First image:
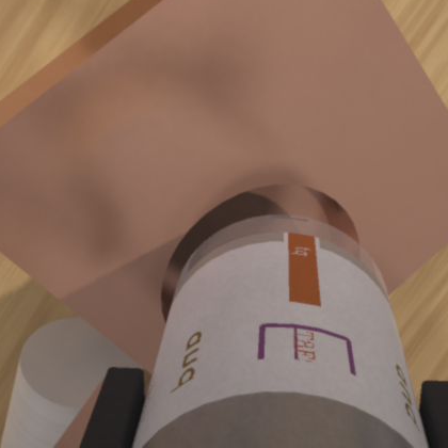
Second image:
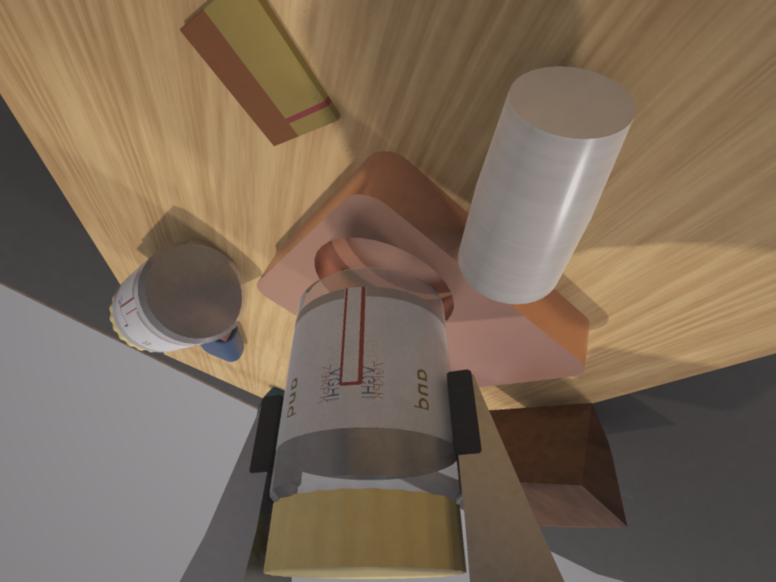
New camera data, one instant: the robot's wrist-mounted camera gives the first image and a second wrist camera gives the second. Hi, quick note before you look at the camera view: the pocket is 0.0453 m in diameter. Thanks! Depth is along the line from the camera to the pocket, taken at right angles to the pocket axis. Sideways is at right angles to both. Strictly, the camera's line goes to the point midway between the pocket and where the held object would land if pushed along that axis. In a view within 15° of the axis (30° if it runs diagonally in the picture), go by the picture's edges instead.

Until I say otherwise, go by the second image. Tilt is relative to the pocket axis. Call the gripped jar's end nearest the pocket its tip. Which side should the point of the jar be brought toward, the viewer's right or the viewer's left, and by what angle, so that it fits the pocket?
The viewer's right, 18°
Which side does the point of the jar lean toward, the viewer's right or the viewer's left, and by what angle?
The viewer's left, 18°
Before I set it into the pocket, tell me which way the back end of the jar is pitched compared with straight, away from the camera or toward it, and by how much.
Toward the camera by 10°
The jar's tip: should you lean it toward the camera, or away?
toward
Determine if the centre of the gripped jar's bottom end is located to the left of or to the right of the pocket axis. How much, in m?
0.0004 m left
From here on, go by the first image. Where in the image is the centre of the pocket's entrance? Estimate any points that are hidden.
(266, 279)
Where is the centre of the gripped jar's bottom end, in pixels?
(281, 303)
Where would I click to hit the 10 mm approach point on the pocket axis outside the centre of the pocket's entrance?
(282, 310)
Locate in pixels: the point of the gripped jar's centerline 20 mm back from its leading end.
(280, 383)
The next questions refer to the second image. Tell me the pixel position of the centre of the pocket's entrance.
(381, 288)
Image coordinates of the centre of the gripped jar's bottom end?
(371, 309)
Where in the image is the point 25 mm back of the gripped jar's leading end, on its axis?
(369, 387)
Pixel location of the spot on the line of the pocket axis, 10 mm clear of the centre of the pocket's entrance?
(370, 315)
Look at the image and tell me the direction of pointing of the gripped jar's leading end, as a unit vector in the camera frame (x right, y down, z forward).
[0.00, -0.80, 0.60]
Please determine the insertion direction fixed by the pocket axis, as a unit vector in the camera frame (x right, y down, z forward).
[0.34, -0.80, 0.50]
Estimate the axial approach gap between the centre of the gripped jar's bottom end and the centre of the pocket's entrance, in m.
0.0079
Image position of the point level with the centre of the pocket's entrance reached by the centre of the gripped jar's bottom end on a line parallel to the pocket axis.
(380, 288)
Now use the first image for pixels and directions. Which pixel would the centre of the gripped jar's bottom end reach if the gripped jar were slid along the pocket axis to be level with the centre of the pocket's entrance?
(268, 278)
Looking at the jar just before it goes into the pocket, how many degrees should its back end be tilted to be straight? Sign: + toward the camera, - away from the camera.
-10°
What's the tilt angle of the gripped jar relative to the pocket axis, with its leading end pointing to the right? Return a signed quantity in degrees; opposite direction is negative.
+18
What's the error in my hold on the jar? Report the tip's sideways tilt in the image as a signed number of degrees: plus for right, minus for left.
18°
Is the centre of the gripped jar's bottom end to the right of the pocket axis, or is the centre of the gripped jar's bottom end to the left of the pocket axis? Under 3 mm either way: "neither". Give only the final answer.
neither
